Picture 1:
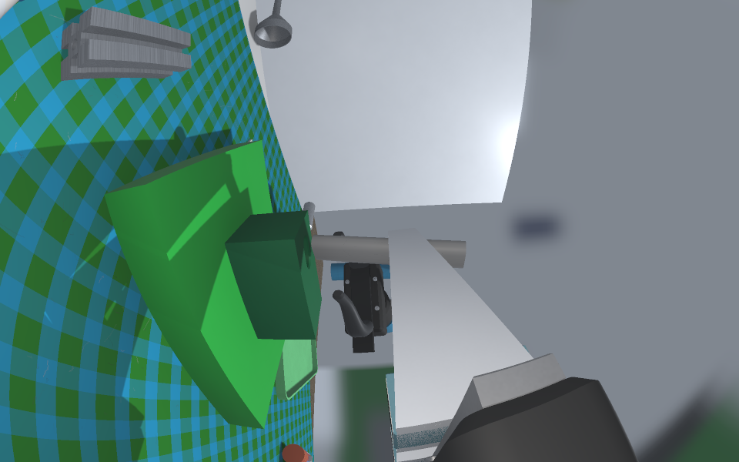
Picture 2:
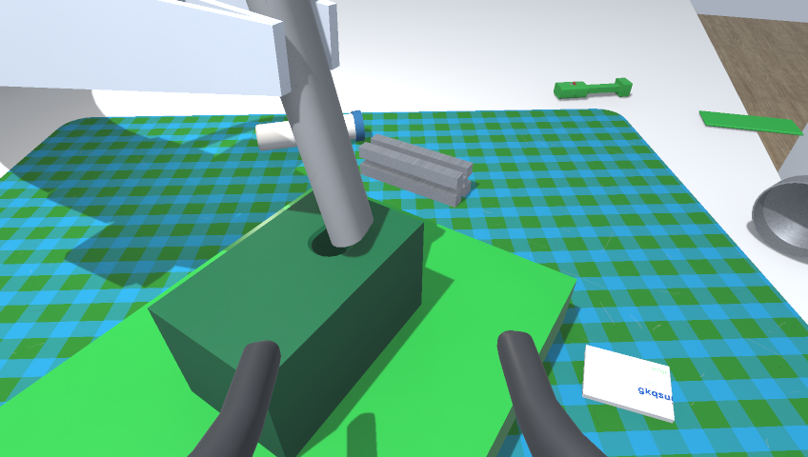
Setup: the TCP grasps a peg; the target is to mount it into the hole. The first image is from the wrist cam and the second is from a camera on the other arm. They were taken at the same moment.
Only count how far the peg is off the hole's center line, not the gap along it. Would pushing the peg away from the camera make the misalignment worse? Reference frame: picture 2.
No
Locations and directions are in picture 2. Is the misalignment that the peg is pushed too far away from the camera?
No
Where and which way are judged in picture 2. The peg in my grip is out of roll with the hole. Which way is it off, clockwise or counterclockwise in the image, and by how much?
Counterclockwise, by 16°.
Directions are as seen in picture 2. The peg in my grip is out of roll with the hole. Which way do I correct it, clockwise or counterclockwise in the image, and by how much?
Clockwise, by 16°.
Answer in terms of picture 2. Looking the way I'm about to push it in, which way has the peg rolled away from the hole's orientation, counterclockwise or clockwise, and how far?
Counterclockwise, 16°.
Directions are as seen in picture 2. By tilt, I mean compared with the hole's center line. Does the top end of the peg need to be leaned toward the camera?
Yes
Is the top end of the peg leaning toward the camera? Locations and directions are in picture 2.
No
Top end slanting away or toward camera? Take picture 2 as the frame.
away
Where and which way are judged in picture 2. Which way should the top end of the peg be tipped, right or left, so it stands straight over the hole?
It should be tipped right.
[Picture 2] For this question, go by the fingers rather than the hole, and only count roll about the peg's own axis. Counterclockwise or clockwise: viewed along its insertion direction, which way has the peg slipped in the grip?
It has slipped counterclockwise in the grip.
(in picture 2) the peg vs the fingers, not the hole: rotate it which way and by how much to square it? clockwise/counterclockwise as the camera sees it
clockwise, 9°
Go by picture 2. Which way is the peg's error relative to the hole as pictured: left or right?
Right
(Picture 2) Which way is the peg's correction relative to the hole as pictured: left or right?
Left
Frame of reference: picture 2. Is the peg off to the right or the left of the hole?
It's off to the right.
